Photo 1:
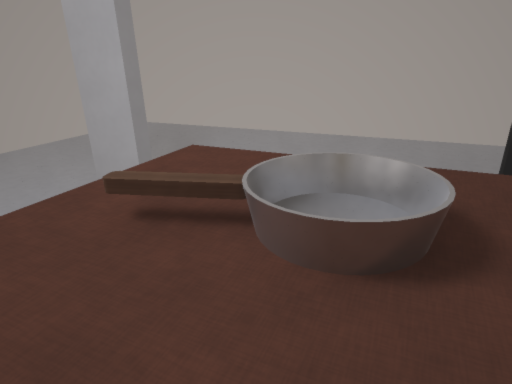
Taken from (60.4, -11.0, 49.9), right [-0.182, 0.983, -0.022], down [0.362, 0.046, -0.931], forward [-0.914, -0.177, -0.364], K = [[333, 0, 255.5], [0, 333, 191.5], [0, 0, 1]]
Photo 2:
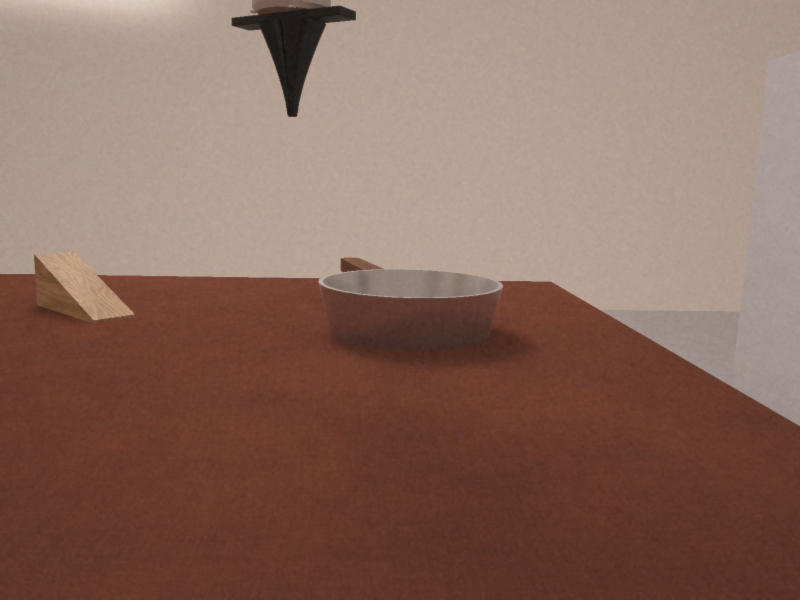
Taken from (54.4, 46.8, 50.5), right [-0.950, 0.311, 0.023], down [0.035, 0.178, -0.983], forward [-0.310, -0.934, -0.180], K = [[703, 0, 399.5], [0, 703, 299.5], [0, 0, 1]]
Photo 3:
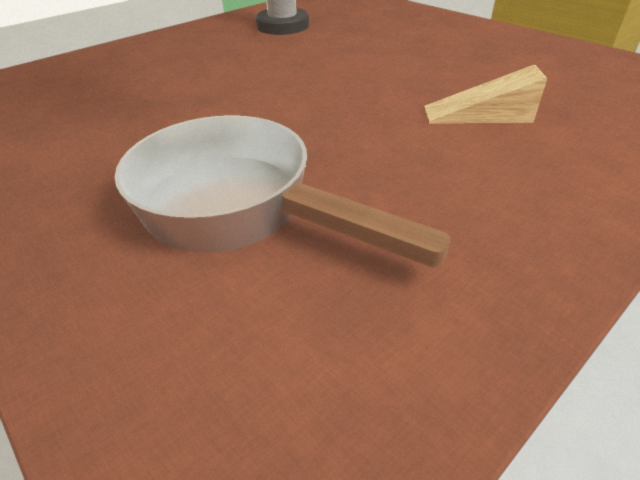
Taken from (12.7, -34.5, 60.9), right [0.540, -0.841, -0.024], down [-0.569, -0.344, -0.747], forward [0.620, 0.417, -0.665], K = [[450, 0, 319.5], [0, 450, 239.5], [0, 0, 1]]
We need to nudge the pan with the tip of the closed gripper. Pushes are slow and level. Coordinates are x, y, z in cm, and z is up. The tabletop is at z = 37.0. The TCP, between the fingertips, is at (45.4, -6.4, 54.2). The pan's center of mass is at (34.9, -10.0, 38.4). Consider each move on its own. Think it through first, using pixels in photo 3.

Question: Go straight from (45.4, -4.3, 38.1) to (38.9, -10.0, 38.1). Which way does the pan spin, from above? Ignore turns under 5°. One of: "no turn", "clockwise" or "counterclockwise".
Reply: Center of mass: (227, 189)
Path: (252, 127) to (255, 171)
Looking along the push, its line passes 2.6 cm left of the center of mass.
Pushing on the left turns it clockwise.
Answer: clockwise

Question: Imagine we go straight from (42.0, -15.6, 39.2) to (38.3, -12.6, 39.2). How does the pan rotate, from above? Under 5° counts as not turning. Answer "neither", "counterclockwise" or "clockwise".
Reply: Center of mass: (227, 189)
Path: (325, 161) to (273, 171)
Looking along the push, its line passes 0.2 cm right of the center of mass.
That leaves almost no lever to turn it.
Answer: neither
